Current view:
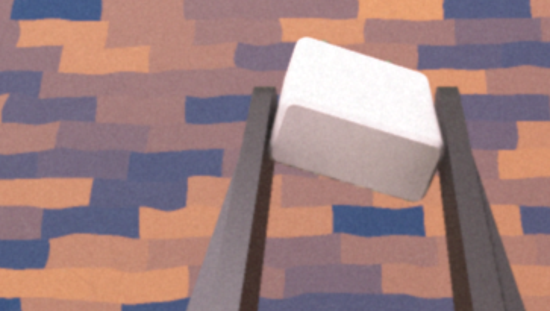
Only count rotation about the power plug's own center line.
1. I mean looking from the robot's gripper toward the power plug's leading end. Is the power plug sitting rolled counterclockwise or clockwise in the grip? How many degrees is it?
19 deg clockwise
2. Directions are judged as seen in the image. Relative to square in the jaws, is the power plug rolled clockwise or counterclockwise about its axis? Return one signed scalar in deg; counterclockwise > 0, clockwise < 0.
-19
